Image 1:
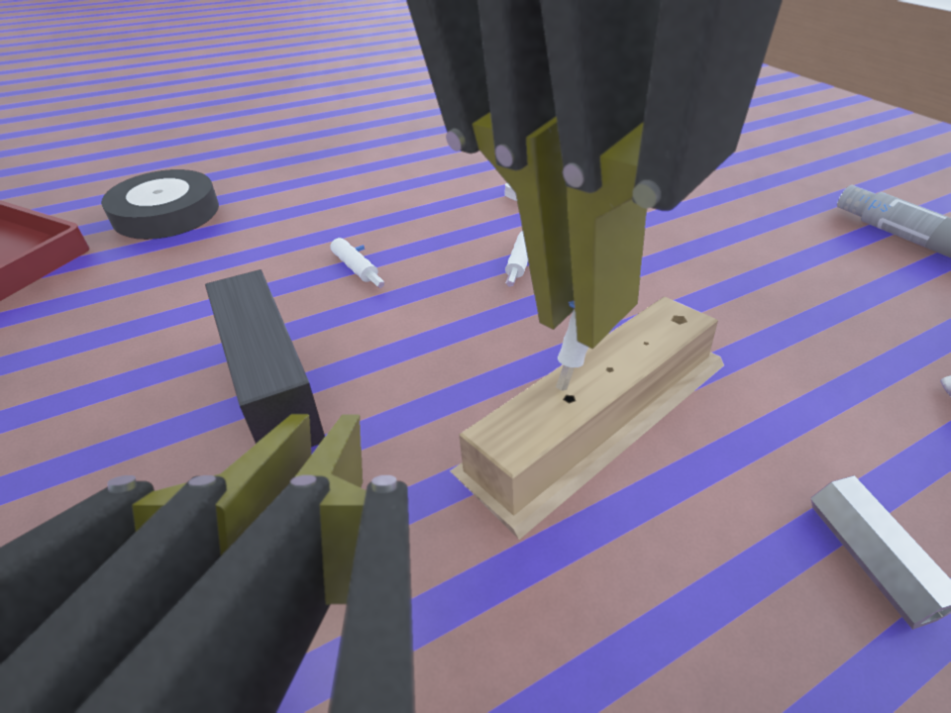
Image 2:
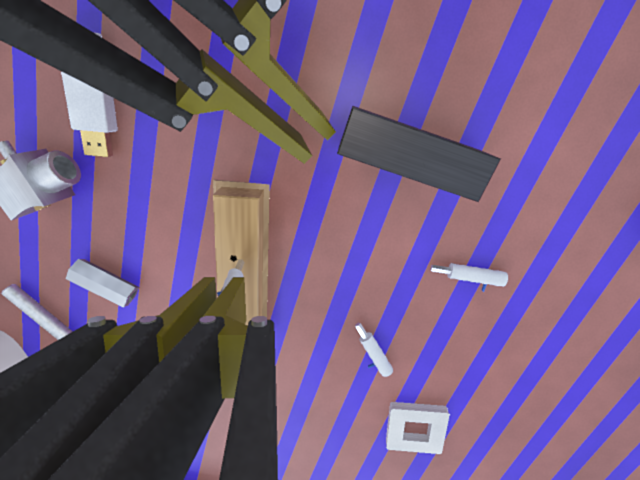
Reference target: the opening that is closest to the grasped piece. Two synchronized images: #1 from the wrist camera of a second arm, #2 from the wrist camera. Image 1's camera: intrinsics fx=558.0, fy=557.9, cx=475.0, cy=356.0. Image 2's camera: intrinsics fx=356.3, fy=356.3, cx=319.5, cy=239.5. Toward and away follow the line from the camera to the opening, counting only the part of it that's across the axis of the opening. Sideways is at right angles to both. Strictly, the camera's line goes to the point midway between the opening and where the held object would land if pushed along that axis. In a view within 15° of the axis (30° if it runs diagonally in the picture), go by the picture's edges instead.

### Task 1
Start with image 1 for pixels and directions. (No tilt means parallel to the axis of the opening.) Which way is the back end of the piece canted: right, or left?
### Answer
It's canted right.
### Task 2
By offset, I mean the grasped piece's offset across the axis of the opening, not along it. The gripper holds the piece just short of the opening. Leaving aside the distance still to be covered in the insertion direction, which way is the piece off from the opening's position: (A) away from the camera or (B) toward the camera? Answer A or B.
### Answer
A
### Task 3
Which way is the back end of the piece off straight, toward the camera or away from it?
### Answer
Away from the camera, by 9°.
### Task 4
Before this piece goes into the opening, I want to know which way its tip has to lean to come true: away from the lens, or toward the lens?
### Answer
Away from the lens
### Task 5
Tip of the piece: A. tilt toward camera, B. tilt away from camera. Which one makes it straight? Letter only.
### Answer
B
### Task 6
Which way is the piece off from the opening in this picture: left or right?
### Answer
left
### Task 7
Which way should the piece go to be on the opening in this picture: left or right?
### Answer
right
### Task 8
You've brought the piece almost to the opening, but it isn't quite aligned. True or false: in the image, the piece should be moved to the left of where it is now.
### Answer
False
